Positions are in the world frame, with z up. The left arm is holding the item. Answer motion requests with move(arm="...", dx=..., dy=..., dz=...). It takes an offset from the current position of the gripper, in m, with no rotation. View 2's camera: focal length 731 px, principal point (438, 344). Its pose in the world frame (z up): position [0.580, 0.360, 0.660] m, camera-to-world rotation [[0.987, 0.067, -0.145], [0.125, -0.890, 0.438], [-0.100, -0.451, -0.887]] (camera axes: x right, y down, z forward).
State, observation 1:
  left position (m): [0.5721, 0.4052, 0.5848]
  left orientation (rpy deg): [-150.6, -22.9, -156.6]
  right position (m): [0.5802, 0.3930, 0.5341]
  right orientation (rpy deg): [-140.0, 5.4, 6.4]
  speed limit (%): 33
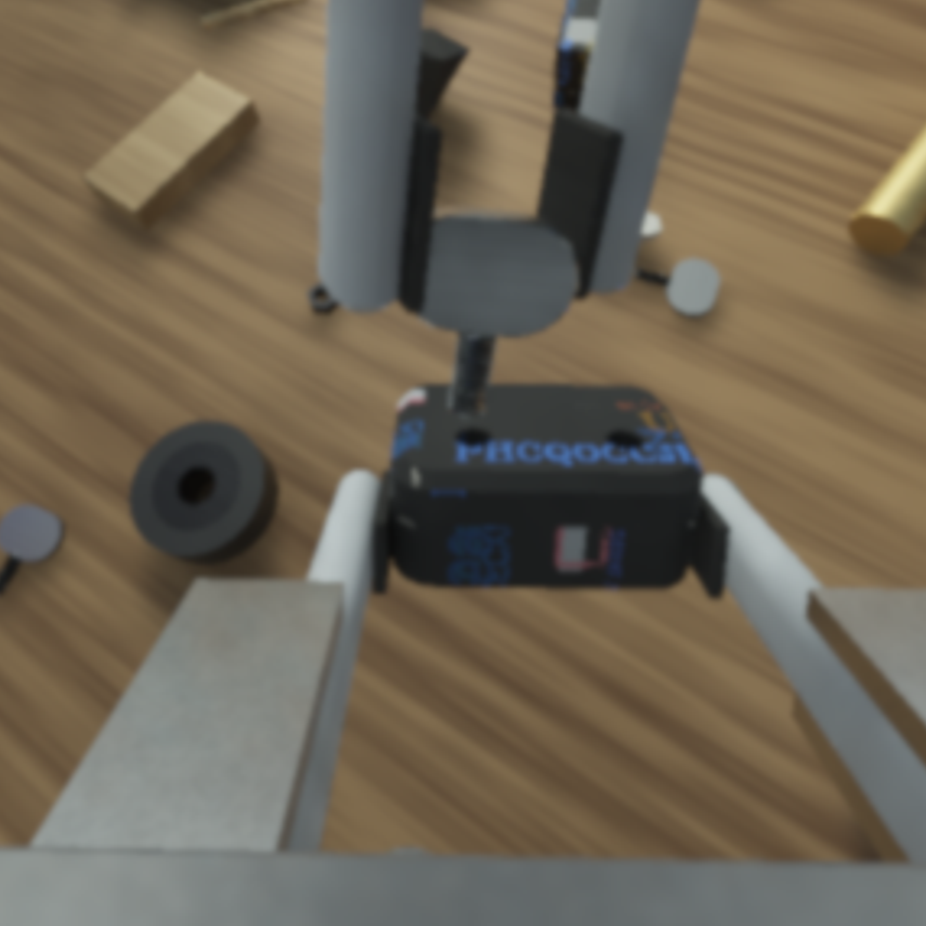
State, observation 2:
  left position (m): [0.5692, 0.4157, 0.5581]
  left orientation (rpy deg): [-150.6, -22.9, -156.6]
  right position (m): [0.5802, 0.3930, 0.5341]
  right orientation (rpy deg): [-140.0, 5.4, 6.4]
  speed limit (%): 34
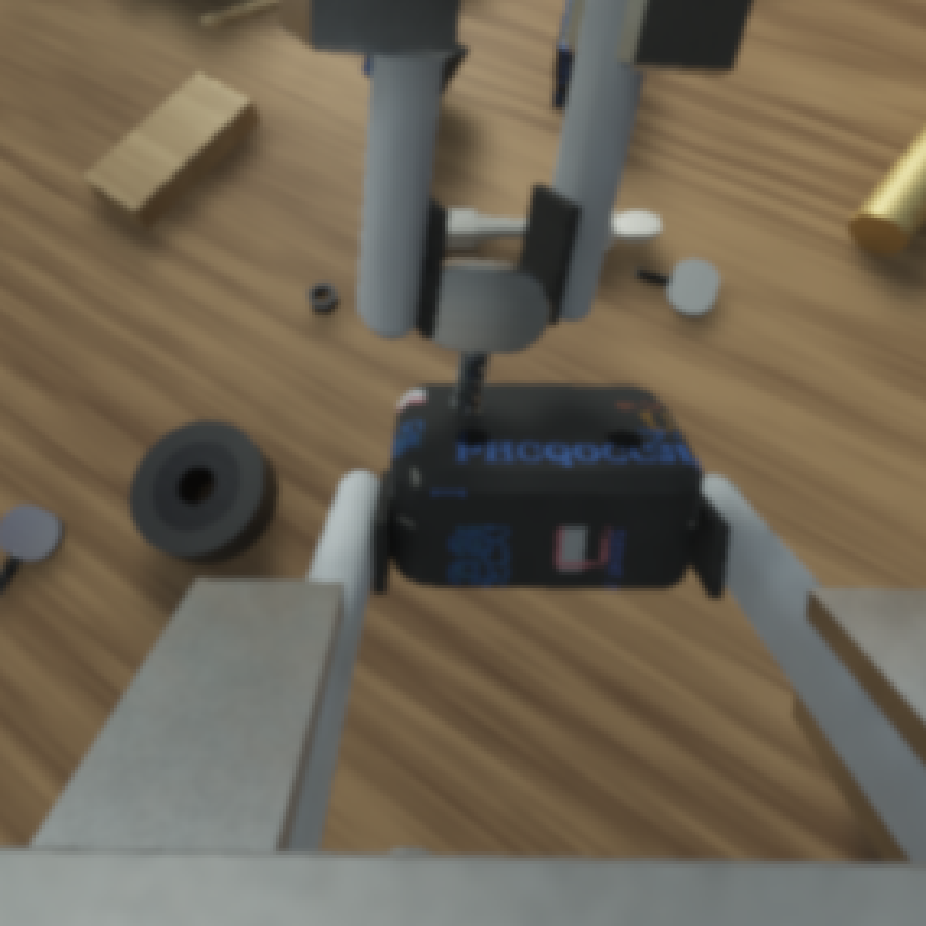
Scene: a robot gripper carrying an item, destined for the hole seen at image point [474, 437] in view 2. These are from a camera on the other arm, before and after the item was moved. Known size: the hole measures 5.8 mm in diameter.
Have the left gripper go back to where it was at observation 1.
move(arm="left", dx=0.0029, dy=-0.0105, dz=0.0267)
